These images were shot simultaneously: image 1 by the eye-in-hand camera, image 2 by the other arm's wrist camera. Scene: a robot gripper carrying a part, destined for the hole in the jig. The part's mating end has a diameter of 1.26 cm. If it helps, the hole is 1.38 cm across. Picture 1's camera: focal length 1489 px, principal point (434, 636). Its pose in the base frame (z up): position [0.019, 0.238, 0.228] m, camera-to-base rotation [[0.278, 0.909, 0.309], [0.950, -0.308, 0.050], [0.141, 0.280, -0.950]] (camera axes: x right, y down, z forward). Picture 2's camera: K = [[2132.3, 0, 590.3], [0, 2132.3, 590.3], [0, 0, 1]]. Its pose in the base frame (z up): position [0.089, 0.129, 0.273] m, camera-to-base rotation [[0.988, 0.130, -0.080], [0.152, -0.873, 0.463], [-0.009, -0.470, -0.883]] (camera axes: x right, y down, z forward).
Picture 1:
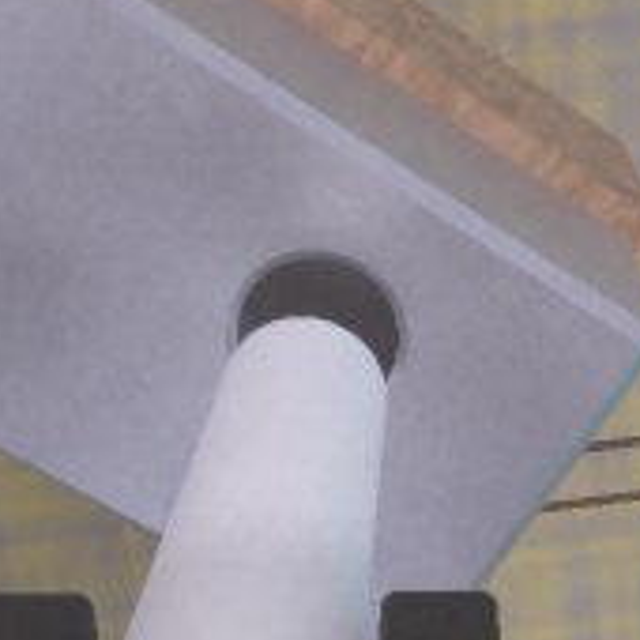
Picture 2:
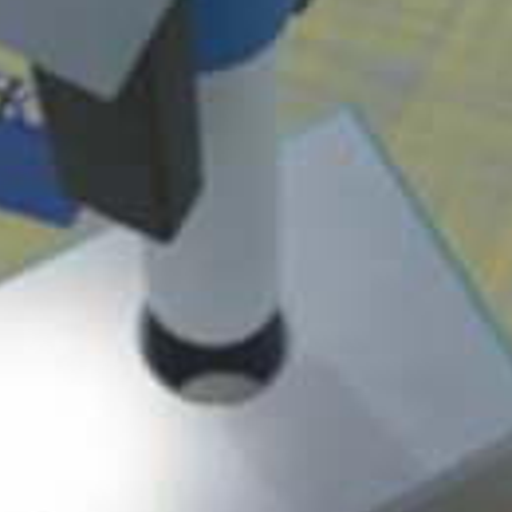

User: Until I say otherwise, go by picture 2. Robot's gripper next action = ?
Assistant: It's lined up and straight, so slide it straight in.
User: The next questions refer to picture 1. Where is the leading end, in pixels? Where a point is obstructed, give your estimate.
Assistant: (305, 392)
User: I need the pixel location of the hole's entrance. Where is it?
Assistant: (317, 341)
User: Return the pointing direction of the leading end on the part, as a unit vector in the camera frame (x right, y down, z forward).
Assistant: [0.01, -0.50, 0.87]
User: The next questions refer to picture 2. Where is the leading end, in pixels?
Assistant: (213, 284)
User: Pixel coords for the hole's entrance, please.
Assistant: (215, 332)
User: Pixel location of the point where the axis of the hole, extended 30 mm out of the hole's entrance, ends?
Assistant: (206, 201)
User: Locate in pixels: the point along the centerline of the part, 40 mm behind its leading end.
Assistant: (196, 77)
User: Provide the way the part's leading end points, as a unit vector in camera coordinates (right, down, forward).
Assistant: [-0.14, 0.25, 0.96]
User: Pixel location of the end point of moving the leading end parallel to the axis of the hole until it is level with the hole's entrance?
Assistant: (216, 332)
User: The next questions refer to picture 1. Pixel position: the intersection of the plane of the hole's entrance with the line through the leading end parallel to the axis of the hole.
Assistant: (317, 342)
